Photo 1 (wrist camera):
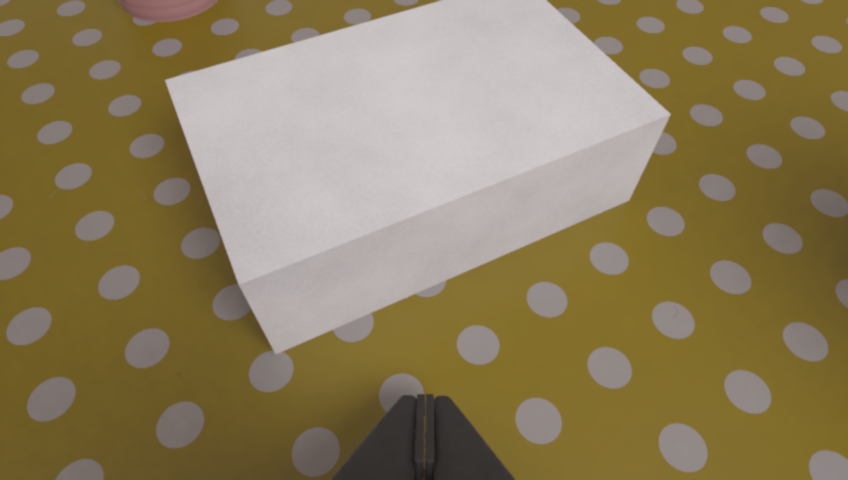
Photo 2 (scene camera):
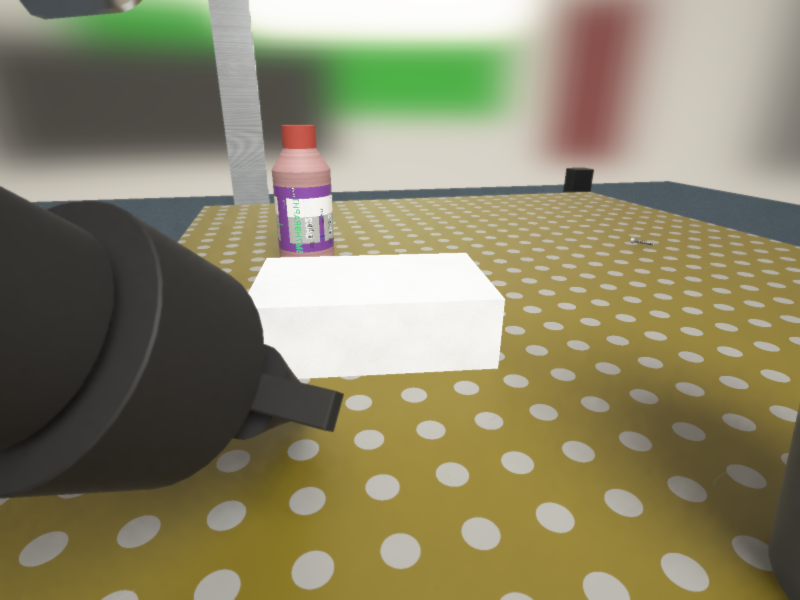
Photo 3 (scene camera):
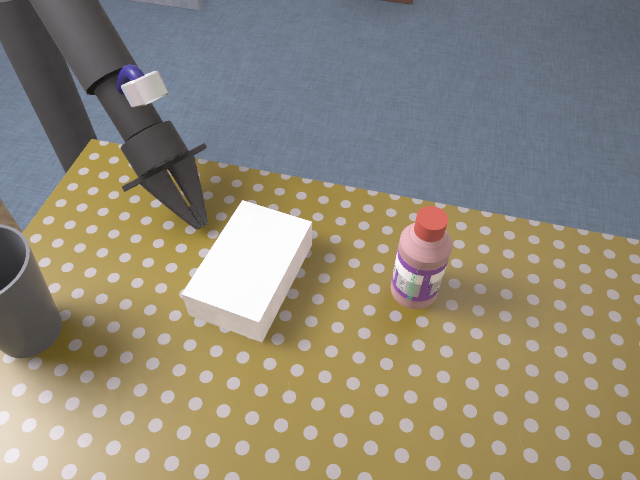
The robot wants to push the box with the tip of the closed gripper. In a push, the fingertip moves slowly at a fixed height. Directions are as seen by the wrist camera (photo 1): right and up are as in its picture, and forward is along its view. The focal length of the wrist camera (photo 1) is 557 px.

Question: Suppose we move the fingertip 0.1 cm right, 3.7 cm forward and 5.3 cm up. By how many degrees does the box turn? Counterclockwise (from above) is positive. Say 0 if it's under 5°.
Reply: 0

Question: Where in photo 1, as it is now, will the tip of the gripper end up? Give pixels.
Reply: (427, 213)

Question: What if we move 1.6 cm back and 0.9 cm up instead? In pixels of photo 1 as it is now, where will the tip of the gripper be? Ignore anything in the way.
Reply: (425, 392)

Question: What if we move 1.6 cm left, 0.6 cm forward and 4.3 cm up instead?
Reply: (367, 244)

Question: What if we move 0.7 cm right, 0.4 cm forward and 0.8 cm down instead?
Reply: (450, 438)

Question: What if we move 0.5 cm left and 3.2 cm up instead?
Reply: (404, 286)

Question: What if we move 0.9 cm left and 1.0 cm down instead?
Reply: (389, 449)
